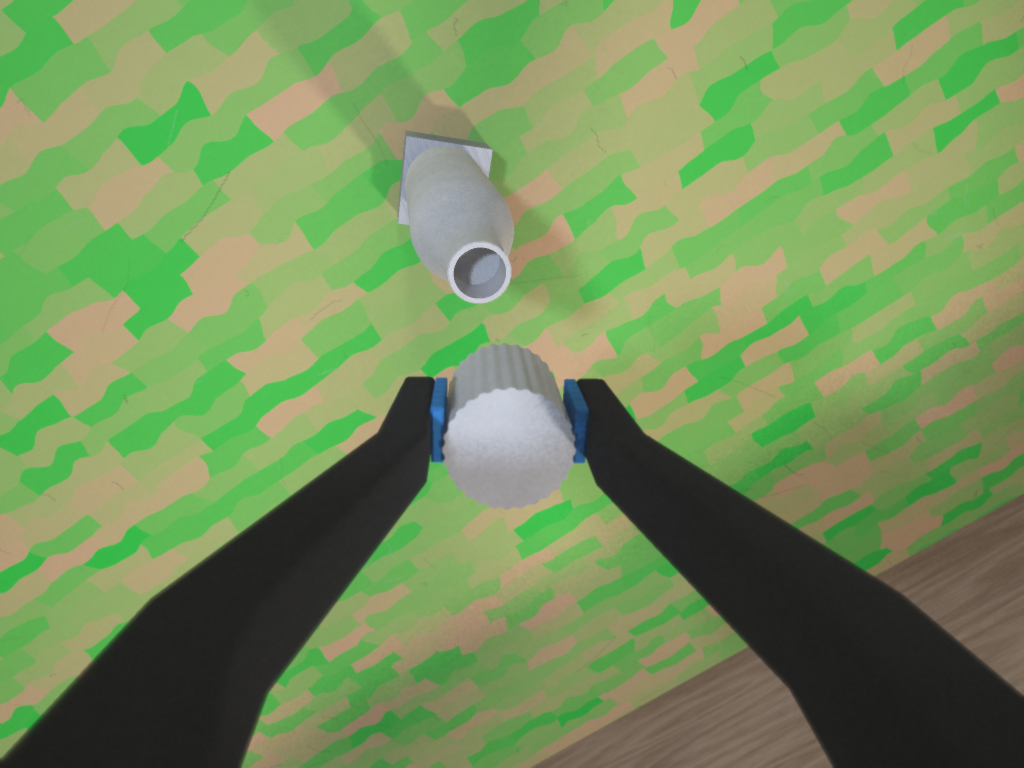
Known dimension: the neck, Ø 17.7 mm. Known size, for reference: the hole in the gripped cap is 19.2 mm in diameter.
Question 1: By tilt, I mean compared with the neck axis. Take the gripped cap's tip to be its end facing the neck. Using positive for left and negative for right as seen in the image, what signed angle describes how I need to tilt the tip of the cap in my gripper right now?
3.7°

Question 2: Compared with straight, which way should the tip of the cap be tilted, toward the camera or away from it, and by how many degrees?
Toward the camera, 9.2°

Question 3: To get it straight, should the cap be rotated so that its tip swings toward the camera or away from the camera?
Toward the camera

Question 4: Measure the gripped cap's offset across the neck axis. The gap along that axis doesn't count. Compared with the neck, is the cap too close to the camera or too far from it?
Too far

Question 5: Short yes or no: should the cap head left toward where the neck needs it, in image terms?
No

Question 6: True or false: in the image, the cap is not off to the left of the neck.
False
